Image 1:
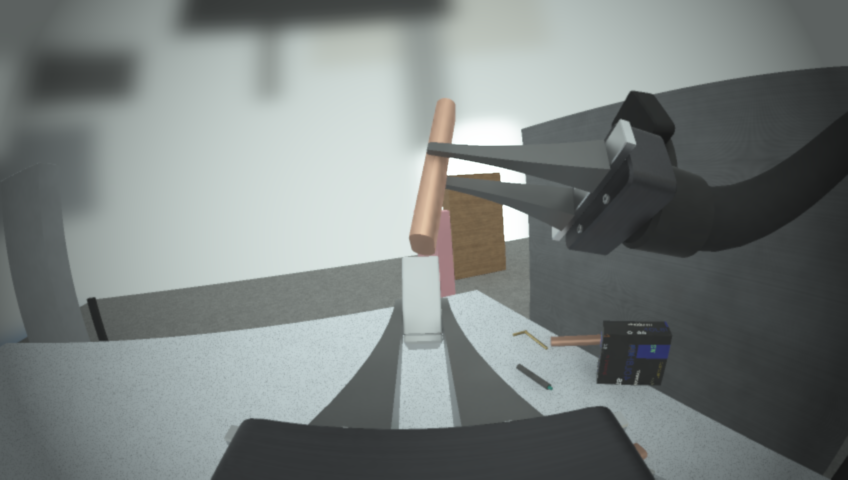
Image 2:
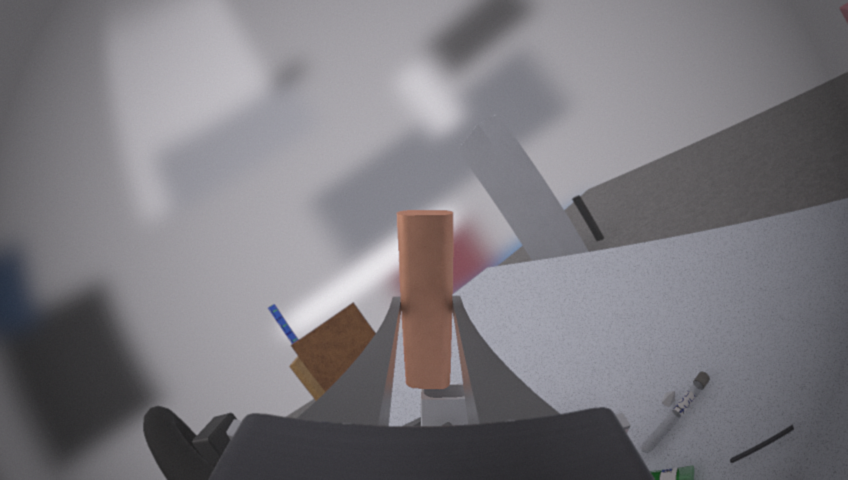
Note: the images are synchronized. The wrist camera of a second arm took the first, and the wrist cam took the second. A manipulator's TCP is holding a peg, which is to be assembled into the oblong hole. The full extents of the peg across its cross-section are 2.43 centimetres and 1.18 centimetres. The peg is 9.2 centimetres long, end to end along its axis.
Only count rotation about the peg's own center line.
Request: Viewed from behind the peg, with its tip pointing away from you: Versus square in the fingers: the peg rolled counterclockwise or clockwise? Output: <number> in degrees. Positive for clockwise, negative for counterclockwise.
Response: 4
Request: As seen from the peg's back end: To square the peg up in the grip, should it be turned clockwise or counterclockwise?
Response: Counterclockwise
